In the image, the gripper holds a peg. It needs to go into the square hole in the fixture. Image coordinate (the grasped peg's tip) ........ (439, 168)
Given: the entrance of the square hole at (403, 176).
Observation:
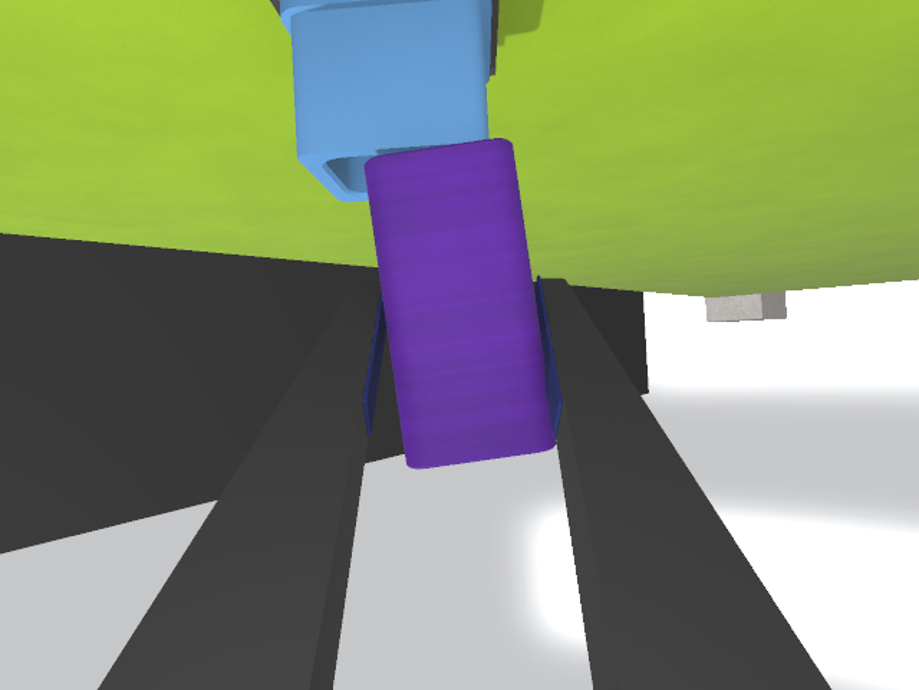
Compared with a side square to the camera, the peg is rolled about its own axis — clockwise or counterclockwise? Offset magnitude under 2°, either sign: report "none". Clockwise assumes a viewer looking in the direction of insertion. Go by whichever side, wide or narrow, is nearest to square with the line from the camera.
none
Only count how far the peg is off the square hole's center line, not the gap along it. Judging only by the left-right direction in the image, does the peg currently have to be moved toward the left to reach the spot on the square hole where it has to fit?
Yes
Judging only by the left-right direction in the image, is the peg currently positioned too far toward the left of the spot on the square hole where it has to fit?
No
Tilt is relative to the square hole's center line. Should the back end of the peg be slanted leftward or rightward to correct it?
It should be slanted leftward.
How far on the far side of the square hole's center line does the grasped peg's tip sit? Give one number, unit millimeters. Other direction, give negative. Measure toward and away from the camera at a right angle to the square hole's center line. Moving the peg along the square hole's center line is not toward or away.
-15.6
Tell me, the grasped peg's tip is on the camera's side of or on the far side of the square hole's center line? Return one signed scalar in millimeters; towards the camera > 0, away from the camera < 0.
15.6
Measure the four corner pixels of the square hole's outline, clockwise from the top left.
(319, 160), (468, 149), (471, 189), (352, 197)
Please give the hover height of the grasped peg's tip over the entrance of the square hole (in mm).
3.2 mm
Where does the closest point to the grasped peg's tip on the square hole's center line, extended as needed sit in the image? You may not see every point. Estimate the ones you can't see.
(404, 190)
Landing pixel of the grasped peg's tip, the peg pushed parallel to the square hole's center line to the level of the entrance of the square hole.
(438, 153)
